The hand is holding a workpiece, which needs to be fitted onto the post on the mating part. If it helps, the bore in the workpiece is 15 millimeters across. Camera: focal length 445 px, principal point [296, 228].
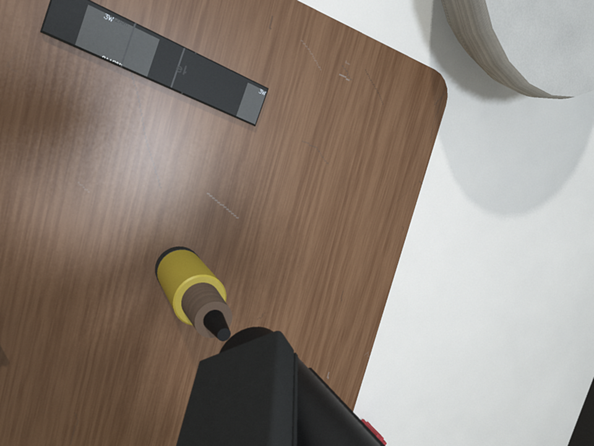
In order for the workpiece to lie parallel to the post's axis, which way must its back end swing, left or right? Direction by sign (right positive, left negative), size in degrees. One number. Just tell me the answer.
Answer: 0

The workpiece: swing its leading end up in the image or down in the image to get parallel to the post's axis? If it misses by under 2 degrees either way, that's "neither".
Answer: neither

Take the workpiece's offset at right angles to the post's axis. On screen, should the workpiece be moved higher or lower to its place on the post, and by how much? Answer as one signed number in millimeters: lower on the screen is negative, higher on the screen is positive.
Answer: -4 mm

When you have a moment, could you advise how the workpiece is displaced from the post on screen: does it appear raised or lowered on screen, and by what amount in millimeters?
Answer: Raised, 4 mm

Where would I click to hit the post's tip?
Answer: [224, 334]

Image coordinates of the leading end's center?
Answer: [250, 359]

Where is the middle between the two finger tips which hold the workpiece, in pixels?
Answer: [277, 397]

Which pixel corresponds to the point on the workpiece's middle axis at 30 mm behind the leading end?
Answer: [305, 435]

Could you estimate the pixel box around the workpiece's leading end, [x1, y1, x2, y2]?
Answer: [215, 326, 283, 392]

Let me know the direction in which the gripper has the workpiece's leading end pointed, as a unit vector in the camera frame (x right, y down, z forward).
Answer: [-0.43, -0.21, 0.88]

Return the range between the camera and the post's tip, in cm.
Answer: 13.5 cm

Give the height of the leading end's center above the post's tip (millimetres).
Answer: 23 mm

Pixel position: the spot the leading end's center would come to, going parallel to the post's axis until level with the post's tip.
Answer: [223, 322]
